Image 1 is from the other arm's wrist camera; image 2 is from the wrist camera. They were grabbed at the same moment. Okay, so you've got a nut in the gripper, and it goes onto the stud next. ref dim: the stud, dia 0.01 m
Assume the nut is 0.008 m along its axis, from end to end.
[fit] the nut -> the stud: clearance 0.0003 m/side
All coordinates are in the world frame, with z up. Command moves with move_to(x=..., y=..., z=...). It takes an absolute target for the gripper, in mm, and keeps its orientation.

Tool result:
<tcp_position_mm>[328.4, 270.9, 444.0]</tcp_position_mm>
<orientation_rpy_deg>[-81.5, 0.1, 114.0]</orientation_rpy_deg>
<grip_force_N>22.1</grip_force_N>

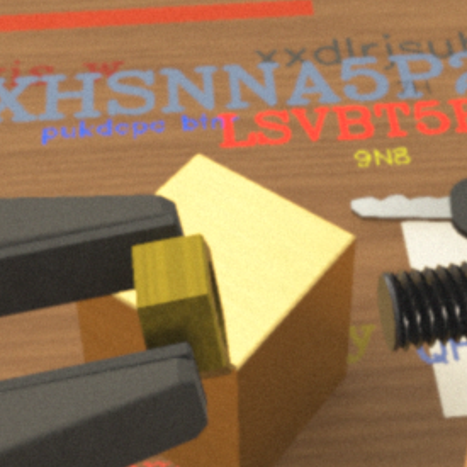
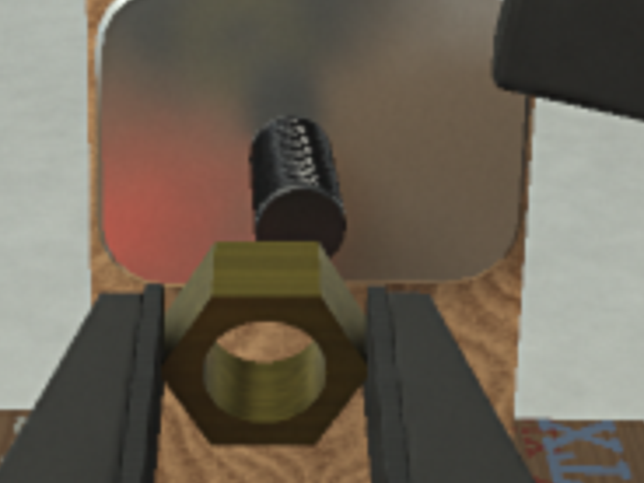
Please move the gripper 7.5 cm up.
move_to(x=328.4, y=270.9, z=519.0)
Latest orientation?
[-81.5, 0.1, 114.0]
